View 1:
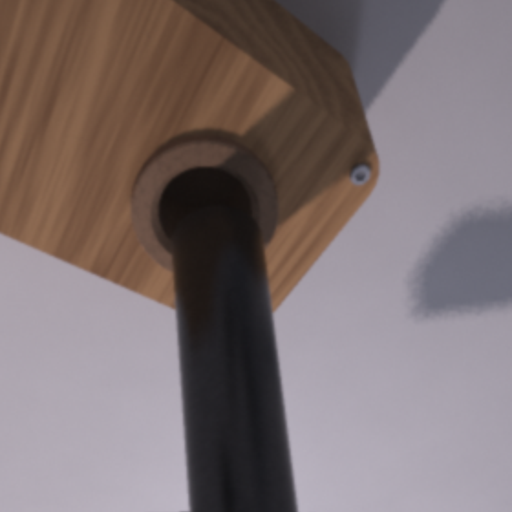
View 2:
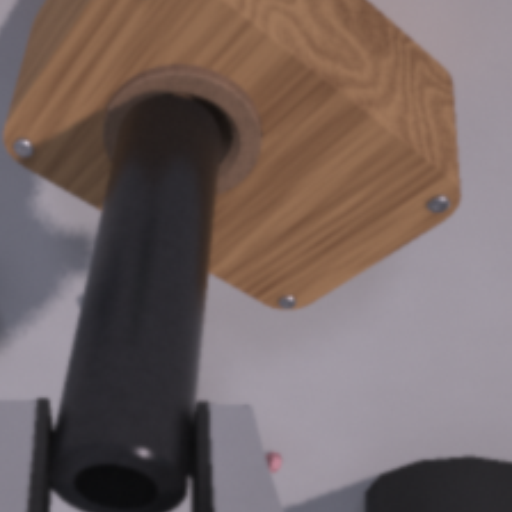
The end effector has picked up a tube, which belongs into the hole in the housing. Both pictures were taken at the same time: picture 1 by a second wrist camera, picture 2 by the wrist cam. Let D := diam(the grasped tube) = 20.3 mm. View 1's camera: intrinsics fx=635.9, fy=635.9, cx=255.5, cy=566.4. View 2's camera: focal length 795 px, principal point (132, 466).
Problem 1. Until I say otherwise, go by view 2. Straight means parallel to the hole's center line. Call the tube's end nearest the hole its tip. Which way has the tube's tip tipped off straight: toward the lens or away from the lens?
Away from the lens, by 8°.

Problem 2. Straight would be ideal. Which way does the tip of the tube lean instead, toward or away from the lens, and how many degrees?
Away from the lens, 8°

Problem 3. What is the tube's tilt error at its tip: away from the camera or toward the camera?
The tip is off by 8° away from the camera.

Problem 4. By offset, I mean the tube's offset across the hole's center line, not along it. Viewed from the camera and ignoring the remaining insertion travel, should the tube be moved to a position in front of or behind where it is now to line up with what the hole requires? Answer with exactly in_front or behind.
behind

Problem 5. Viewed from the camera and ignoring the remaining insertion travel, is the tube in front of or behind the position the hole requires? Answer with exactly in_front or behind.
in_front

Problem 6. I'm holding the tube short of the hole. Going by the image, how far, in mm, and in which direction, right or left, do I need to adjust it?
2.3 mm, right

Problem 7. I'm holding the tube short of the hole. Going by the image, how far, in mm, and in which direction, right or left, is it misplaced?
2.3 mm, left

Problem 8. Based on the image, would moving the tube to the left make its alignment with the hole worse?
Yes
